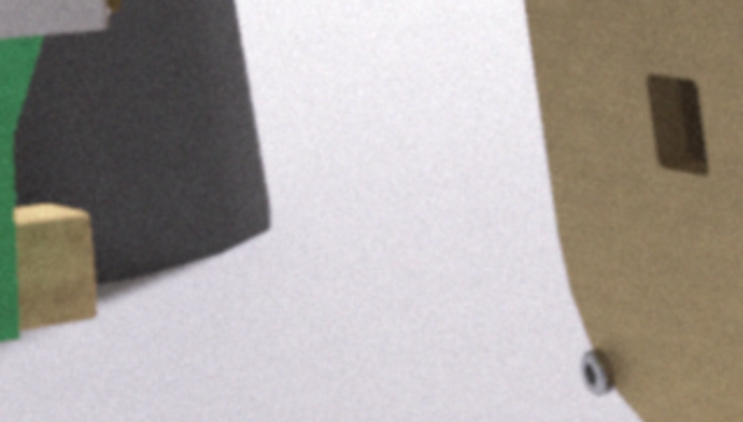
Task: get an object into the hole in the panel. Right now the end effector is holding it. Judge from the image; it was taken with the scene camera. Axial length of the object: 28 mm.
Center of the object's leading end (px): (72, 261)
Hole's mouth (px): (677, 124)
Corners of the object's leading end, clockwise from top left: (46, 203), (89, 212), (99, 320), (55, 307)
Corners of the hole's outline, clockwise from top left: (644, 72), (697, 79), (710, 177), (658, 167)
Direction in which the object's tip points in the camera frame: [0.80, -0.12, 0.59]
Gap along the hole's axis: 57.4 mm
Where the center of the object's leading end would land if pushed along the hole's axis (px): (675, 112)
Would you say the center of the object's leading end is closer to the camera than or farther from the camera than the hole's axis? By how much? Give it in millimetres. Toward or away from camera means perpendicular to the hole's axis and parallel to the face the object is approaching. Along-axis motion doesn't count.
0.2 mm closer
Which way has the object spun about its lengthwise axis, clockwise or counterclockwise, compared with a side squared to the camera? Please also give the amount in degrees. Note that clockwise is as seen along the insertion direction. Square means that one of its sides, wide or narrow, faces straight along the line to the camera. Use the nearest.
9 degrees clockwise
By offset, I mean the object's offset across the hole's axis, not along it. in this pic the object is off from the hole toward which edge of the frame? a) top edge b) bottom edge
a
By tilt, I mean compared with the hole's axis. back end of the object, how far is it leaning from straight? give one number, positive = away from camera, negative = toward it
-7°
